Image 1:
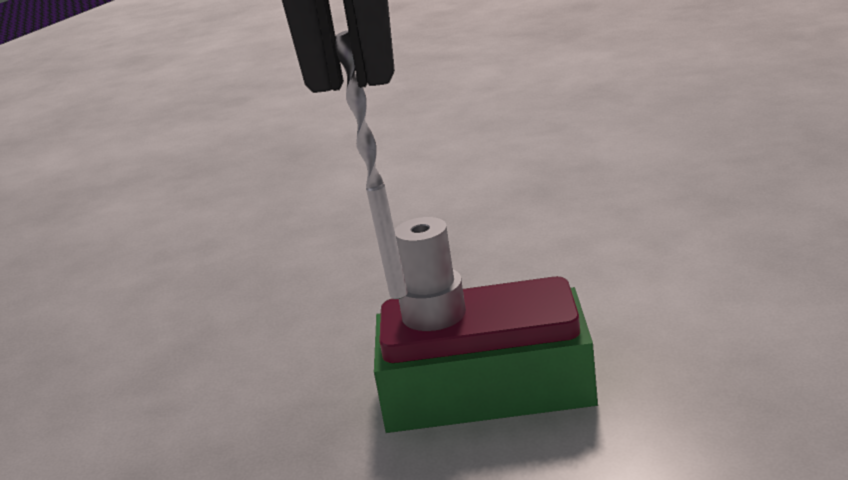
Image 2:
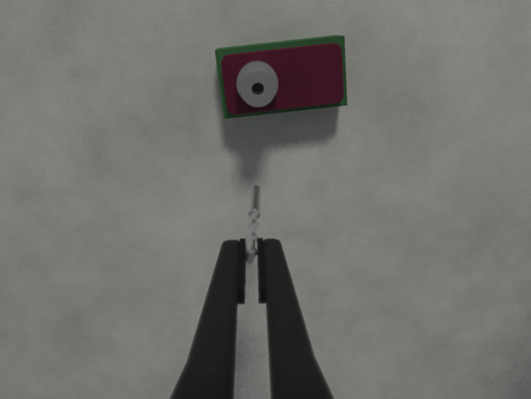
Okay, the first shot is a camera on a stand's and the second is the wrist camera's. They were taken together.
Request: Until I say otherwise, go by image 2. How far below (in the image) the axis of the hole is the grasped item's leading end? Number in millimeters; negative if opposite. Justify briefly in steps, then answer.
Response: Leading end at (256, 189), hole at (257, 89)
Gap along the axis ≈ 3.0 mm
Pushed straight in, it lands at (256, 187)
Its miss has a component of 98.1 px down in the image
Scale that way ≈ 2.27 px/mm
Offset = 98.1 / 2.27 = 43.2 mm
So: 43.2
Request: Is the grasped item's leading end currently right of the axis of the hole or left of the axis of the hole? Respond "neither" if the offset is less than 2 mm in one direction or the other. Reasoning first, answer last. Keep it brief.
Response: Leading end at (256, 189), hole at (257, 89)
Gap along the axis ≈ 3.0 mm
Pushed straight in, it lands at (256, 187)
Its miss has a component of 2.4 px left
Scale that way ≈ 2.31 px/mm
Offset = 2.4 / 2.31 = 1.0 mm
So: neither
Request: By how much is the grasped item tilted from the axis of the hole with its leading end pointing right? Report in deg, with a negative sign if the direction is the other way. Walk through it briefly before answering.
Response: Leading end at (256, 189)
50 mm back along its center line: (252, 237)
If it were straight, that would be at (257, 238)
The difference has a component of 5.2 px left
At about 2.91 px/mm, that's 5.2 / 2.91 = 1.8 mm
Its back end leans asin(1.8 / 50) = 2° that way, so its leading end points right
So: 2
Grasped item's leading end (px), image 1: (398, 295)
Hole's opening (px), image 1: (420, 228)
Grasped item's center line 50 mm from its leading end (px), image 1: (356, 99)
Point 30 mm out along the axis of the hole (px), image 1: (404, 128)
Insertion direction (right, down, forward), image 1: [0.14, 0.89, 0.43]
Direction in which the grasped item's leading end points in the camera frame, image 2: [0.01, -0.35, 0.94]
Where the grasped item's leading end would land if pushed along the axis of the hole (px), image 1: (400, 306)
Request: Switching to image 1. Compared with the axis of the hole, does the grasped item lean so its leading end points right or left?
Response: Right
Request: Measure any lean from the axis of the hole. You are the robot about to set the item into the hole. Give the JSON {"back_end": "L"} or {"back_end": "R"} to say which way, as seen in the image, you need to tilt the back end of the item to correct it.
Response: {"back_end": "R"}
